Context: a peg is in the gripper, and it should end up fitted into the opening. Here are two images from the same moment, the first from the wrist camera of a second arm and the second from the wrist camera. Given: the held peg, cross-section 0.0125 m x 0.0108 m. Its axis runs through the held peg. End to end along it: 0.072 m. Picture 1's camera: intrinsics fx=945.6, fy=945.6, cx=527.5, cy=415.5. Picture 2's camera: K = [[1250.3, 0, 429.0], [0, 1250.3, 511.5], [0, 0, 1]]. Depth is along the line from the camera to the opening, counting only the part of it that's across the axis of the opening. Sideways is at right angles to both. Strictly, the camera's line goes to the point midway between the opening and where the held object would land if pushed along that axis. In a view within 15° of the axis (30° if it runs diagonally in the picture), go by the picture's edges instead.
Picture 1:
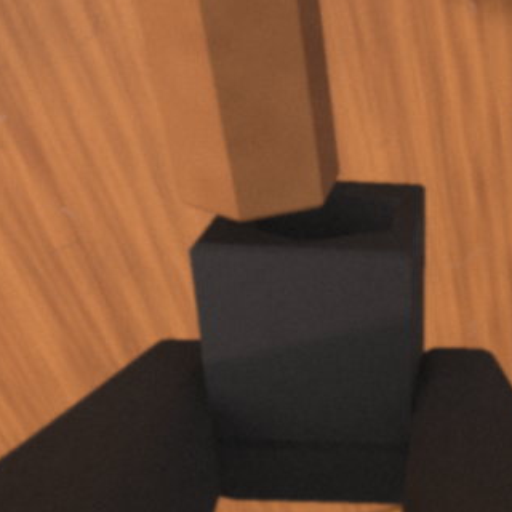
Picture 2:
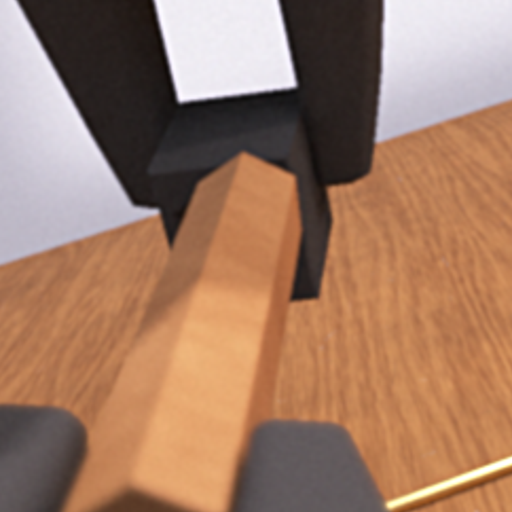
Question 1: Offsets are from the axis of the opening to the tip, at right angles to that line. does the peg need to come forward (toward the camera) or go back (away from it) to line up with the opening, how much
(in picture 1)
back, 4 mm

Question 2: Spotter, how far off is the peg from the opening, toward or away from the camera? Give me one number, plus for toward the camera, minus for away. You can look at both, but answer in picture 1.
+4 mm

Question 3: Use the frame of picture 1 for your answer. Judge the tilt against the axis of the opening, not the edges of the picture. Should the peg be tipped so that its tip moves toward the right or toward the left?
Its tip should move toward the left.

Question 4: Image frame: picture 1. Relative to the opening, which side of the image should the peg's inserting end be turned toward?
Left

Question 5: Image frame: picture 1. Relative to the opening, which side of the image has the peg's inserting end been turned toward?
Right

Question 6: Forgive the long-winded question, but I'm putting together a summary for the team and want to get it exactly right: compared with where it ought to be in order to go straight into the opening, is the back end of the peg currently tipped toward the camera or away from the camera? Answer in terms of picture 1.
Toward

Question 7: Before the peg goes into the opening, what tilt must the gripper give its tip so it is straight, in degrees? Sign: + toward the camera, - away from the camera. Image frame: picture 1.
+5°

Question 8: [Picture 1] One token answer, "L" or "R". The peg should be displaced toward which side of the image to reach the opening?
R

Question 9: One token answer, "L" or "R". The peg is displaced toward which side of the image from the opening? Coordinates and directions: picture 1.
L

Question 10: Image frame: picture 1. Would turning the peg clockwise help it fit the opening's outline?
No.

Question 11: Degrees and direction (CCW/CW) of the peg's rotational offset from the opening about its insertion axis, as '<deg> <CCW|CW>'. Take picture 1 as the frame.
4 CW

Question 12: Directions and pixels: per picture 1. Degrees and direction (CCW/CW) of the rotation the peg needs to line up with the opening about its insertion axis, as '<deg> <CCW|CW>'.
4 CCW
